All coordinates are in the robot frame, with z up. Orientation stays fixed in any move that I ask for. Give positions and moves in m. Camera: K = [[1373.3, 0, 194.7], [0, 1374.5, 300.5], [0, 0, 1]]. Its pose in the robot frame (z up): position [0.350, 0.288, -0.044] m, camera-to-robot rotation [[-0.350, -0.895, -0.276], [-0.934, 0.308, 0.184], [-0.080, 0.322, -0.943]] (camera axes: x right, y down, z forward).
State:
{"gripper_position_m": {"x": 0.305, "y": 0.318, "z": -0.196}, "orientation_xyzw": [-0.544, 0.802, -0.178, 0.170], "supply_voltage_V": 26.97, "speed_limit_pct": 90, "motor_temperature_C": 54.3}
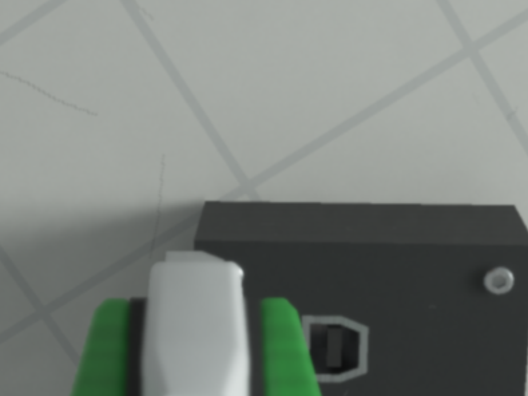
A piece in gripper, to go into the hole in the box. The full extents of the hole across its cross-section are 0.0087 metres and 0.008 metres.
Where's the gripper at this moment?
{"x": 0.305, "y": 0.318, "z": -0.196}
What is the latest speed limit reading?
90%
